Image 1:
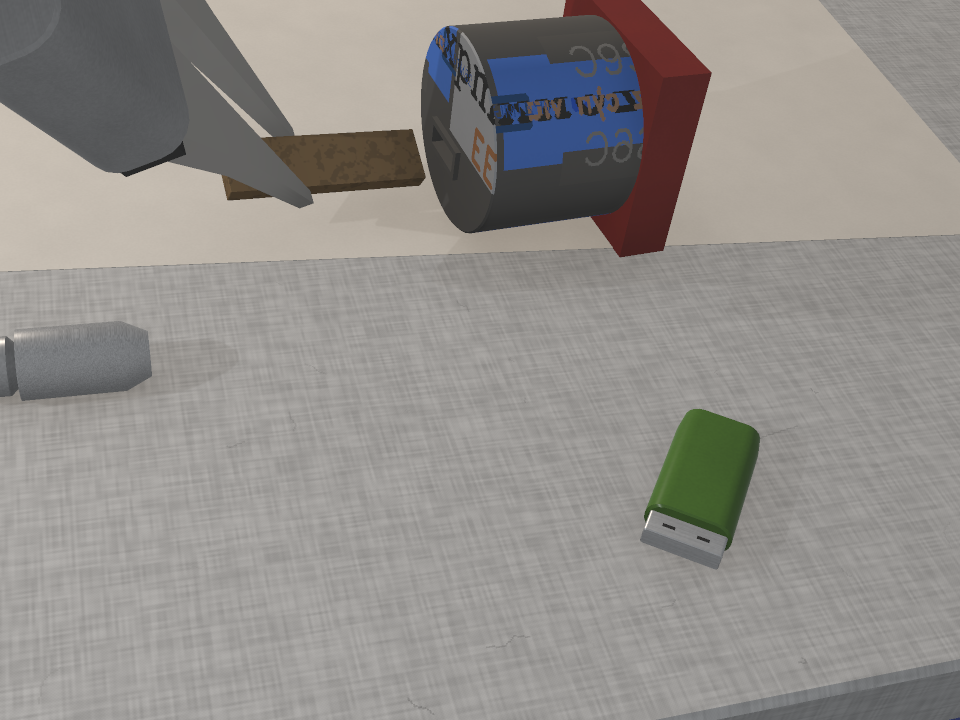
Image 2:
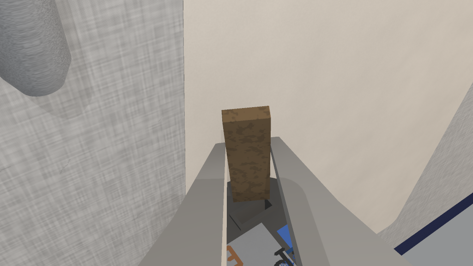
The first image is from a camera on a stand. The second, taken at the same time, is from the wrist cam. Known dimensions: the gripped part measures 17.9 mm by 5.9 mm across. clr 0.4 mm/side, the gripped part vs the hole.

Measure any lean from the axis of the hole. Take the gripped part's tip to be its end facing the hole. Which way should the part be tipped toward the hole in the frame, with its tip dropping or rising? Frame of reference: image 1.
rising
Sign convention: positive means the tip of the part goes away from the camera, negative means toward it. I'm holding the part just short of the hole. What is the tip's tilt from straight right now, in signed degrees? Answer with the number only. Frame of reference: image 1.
5
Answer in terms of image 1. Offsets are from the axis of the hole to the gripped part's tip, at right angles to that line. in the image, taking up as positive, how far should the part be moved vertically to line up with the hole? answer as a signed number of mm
+2 mm
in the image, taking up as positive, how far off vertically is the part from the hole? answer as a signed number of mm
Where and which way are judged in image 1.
-2 mm
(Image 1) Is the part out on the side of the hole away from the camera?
Yes
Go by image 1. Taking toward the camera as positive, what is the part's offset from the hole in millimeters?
-3 mm
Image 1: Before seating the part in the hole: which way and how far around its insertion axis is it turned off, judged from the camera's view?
clockwise 30°
